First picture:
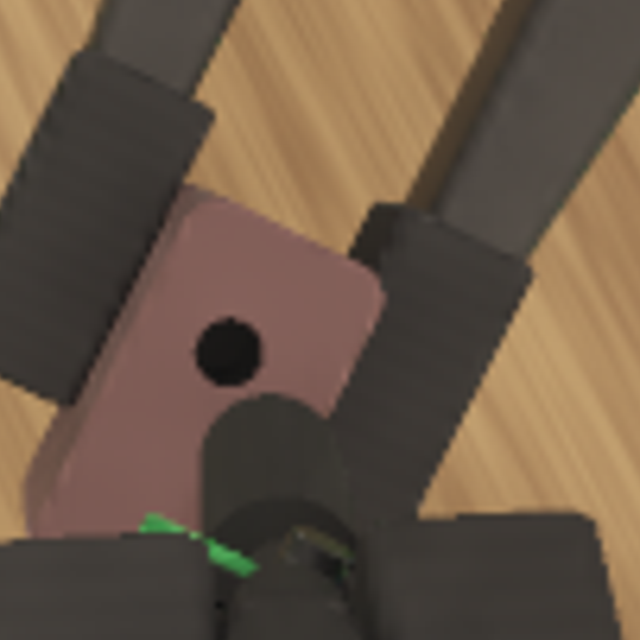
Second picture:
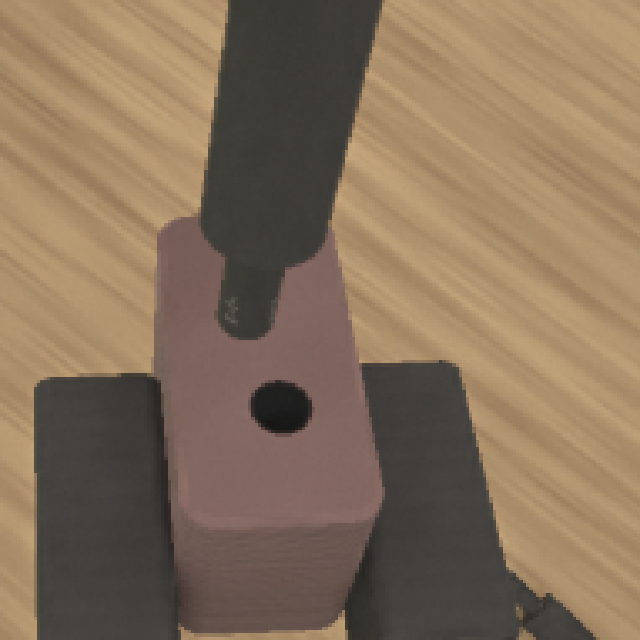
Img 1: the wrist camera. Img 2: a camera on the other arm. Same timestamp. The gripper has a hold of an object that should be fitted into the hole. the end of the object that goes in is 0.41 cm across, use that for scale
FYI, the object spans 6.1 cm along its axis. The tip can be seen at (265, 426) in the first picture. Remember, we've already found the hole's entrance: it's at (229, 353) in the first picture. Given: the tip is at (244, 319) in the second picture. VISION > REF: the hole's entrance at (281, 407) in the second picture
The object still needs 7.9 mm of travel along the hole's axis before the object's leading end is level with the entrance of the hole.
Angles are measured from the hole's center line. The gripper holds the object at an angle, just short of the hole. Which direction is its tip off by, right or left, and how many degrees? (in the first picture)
Right, 6 degrees
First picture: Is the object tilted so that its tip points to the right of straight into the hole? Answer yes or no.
yes
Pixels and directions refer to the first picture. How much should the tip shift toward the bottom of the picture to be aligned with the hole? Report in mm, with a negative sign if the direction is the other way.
-3.8
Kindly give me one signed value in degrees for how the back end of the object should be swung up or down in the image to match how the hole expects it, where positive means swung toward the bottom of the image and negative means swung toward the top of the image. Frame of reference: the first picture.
-4°
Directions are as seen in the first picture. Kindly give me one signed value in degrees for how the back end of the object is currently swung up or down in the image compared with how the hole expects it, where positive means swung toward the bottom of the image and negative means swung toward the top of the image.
+4°
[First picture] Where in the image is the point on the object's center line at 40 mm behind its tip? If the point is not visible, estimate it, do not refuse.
(286, 609)
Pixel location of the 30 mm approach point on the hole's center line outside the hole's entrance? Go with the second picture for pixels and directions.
(333, 138)
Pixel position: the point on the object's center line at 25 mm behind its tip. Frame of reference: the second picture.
(298, 36)
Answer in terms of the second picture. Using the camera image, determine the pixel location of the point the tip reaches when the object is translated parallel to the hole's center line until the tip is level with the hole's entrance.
(237, 377)
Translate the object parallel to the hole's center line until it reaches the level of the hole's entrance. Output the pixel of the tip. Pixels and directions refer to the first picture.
(250, 409)
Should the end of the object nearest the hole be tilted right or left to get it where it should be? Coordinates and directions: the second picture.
right
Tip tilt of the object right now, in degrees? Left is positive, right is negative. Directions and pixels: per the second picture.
+2°
